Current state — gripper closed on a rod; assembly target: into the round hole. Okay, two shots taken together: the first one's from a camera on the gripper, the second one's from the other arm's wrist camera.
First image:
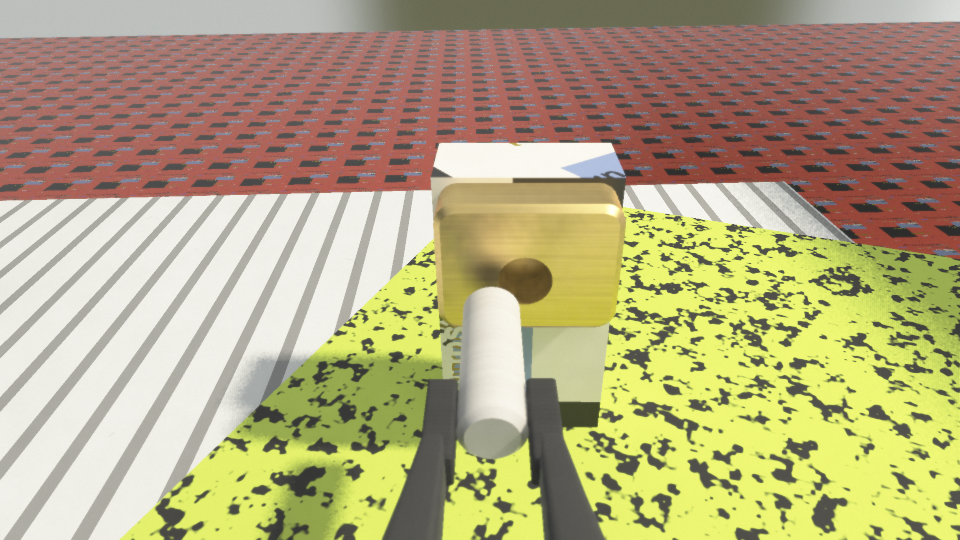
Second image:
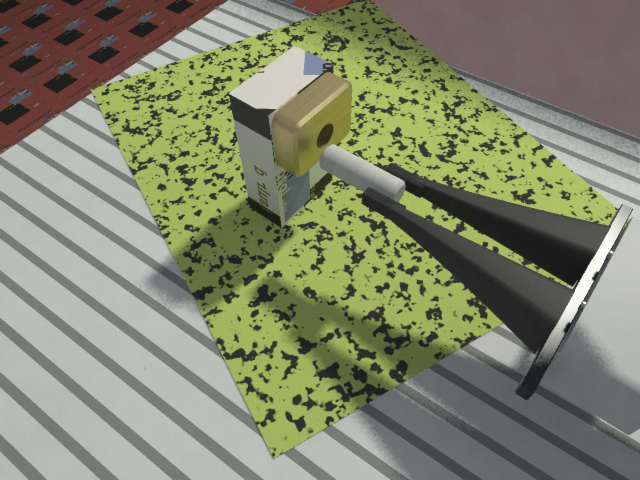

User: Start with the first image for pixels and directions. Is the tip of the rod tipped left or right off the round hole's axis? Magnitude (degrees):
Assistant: 1° left
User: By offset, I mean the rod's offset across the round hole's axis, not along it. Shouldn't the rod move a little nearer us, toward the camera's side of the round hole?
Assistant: Yes
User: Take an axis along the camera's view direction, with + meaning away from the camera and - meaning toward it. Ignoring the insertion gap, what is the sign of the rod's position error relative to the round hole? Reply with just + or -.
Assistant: +
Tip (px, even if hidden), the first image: (491, 307)
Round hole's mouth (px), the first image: (525, 281)
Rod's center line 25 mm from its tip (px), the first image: (491, 363)
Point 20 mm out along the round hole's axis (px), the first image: (527, 321)
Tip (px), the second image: (325, 155)
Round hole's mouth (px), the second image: (325, 136)
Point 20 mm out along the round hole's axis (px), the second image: (352, 150)
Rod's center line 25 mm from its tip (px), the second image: (360, 174)
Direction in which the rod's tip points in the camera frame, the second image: [-0.79, -0.49, 0.37]
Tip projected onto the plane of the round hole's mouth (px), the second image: (314, 149)
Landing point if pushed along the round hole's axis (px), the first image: (491, 291)
